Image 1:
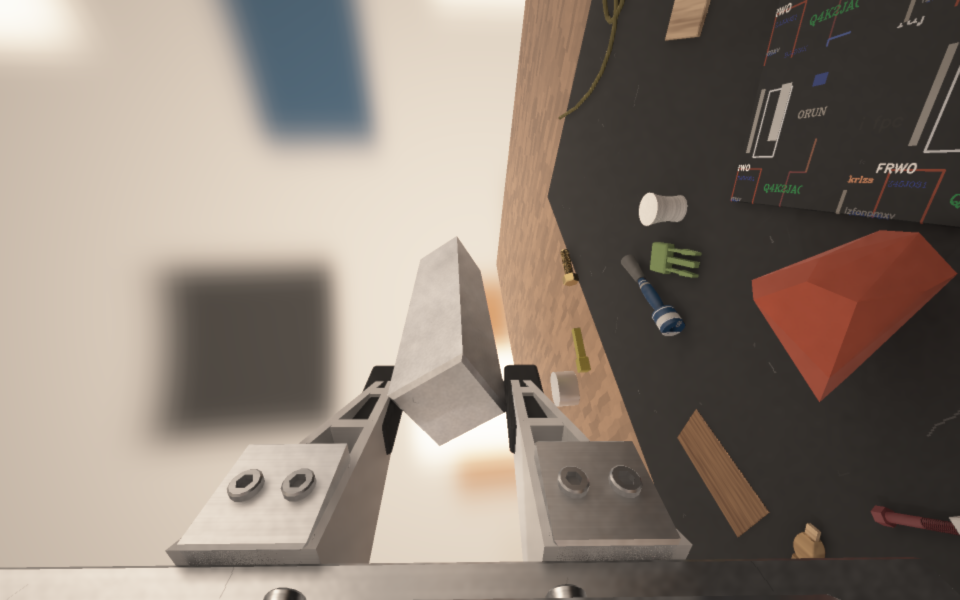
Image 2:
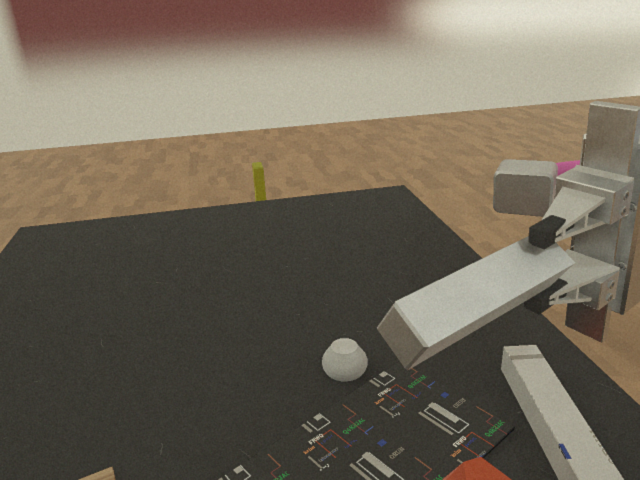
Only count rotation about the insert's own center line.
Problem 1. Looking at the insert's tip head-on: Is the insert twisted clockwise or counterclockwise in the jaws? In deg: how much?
clockwise, 32 degrees

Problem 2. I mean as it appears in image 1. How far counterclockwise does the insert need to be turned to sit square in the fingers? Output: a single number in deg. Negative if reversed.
-32

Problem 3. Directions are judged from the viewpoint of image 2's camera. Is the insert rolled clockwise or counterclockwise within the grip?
clockwise

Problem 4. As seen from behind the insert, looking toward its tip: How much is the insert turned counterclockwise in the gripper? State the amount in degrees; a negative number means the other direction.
32

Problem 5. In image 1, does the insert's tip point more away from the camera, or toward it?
away
